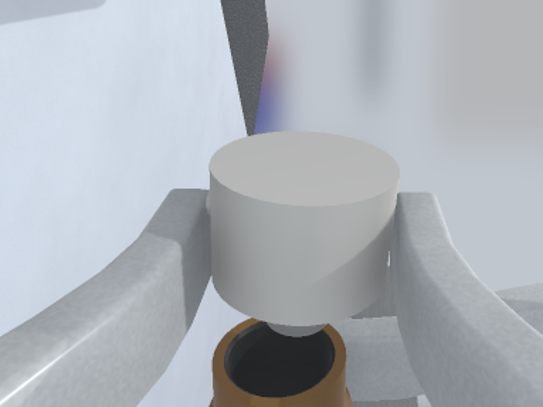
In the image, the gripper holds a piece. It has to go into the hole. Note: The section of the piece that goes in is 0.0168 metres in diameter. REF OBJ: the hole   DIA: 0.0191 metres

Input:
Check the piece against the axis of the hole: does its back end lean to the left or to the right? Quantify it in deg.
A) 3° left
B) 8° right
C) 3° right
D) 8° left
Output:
C
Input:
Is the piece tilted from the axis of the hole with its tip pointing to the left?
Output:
Yes
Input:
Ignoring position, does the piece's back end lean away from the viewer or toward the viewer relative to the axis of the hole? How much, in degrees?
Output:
0°
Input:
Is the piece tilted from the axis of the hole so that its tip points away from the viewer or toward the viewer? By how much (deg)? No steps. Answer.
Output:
0°
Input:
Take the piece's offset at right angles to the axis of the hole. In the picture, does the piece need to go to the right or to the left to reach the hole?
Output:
It needs to go to the left.
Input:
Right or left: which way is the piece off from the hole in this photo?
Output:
It's off to the right.
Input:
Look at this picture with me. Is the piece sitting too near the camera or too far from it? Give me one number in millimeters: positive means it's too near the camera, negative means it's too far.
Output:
-0.8 mm
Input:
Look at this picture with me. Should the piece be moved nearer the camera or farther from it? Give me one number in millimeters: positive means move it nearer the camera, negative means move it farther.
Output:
+0.8 mm
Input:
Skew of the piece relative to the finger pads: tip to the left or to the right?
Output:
Left
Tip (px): [297, 314]
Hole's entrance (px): [280, 353]
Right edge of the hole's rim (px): [331, 350]
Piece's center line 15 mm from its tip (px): [301, 241]
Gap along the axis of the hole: 7.6 mm
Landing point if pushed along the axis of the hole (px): [297, 350]
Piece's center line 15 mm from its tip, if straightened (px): [297, 241]
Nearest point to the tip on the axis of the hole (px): [279, 318]
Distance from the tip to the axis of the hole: 3.2 mm
